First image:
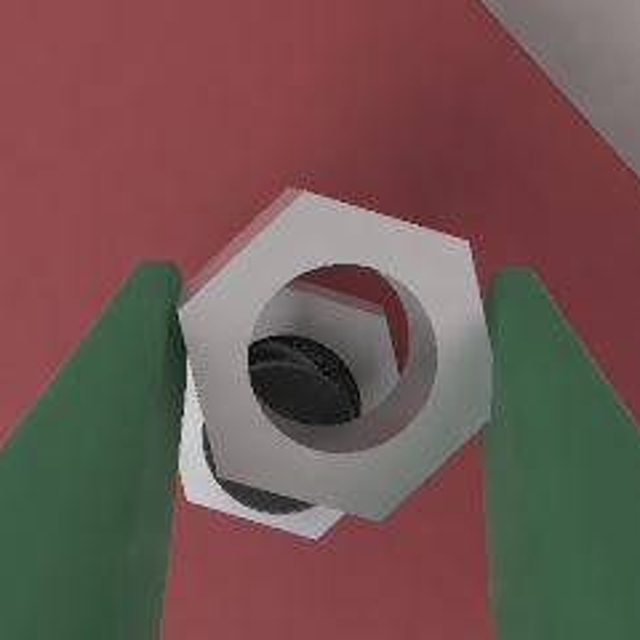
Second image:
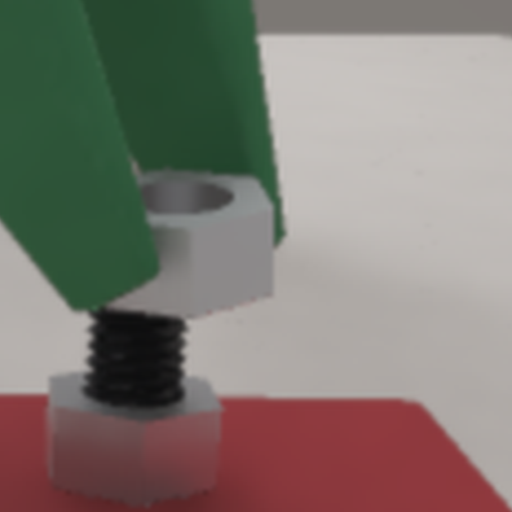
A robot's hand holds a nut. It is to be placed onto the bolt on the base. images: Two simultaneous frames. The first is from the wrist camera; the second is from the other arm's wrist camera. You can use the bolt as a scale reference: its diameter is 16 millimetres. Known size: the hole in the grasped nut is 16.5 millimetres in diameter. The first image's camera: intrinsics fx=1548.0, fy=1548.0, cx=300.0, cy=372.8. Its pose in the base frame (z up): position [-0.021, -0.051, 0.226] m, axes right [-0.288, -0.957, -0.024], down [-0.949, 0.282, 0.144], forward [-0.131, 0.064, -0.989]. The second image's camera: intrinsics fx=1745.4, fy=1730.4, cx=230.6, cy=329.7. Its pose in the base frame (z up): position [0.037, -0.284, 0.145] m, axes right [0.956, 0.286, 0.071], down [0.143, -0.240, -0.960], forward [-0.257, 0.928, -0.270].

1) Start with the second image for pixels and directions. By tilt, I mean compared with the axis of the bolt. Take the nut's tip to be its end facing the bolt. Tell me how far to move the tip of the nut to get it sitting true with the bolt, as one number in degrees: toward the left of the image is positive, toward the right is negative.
4.3°
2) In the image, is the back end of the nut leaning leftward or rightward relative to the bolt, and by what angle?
Leftward, 4.3°
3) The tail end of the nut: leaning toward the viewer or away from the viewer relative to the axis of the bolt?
toward
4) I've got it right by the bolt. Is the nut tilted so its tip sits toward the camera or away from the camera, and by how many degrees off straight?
Tip away from the camera, 6.2°
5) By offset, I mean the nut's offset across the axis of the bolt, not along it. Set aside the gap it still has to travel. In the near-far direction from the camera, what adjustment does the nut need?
Move it farther from the camera.
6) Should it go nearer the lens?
No
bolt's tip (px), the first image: [279, 439]
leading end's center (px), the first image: [323, 340]
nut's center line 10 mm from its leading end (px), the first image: [337, 354]
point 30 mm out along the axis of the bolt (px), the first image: [265, 509]
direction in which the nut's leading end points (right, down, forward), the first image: [-0.11, -0.14, 0.98]
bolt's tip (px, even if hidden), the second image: [140, 288]
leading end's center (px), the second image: [179, 284]
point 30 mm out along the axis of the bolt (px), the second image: [151, 95]
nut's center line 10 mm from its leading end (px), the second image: [178, 220]
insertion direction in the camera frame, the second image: [-0.07, 0.96, 0.27]
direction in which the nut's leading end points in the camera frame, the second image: [0.00, 0.93, 0.37]
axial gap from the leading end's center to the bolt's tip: 3.4 mm
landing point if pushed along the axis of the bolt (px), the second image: [178, 306]
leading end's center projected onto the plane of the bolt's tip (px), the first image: [323, 335]
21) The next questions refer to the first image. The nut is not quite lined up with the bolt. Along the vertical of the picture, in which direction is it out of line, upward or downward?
Upward
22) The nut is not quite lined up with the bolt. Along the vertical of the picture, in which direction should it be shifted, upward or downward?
Downward
